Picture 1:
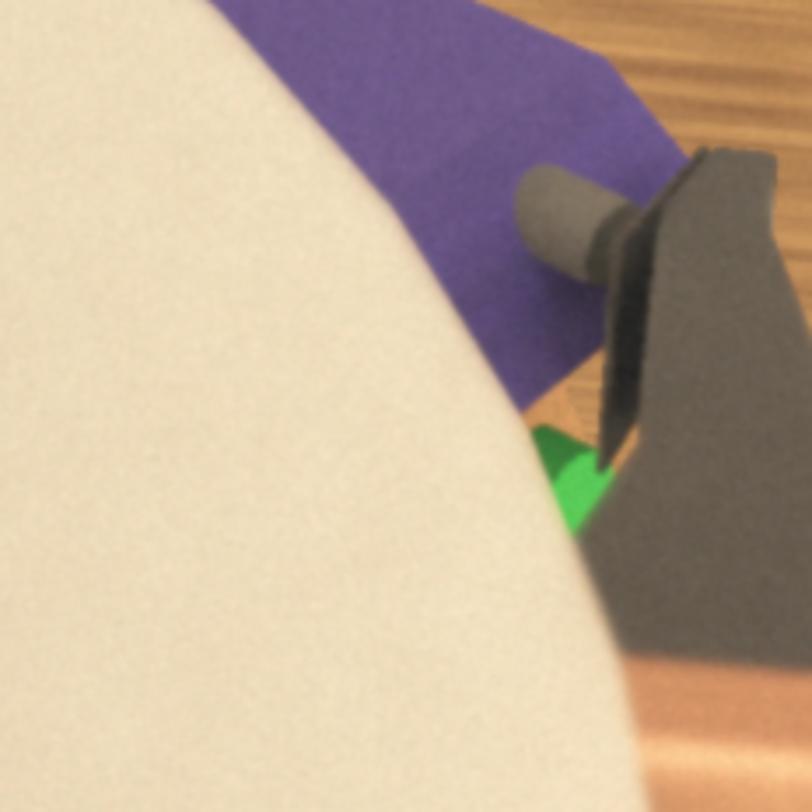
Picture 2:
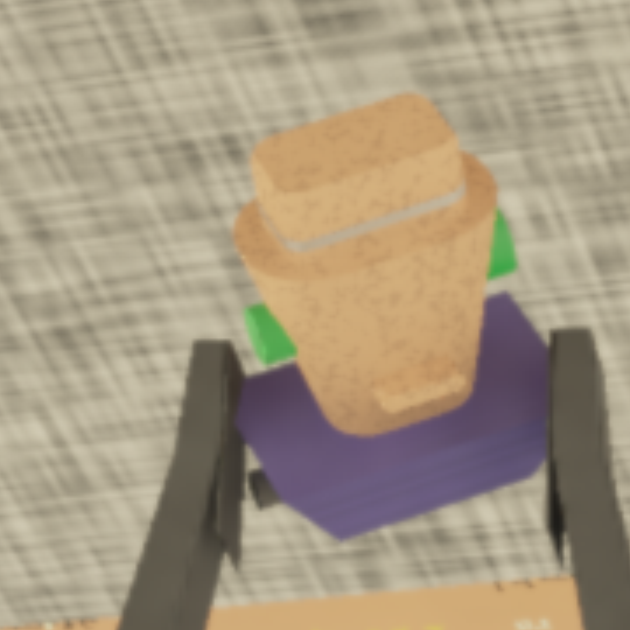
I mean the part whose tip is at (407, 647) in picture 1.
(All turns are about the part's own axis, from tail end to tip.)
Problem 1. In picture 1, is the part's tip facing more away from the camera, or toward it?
away

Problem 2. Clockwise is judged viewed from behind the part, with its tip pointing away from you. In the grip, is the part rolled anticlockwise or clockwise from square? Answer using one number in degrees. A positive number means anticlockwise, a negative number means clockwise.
-27

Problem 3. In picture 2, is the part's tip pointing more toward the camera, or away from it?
toward
